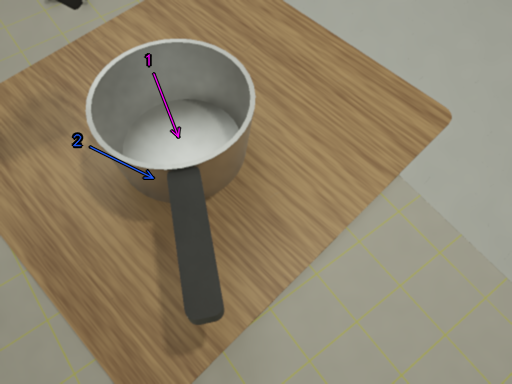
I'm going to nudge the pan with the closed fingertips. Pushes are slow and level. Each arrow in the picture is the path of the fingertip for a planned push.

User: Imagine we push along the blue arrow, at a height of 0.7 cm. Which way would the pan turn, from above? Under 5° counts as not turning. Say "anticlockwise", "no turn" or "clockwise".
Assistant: anticlockwise
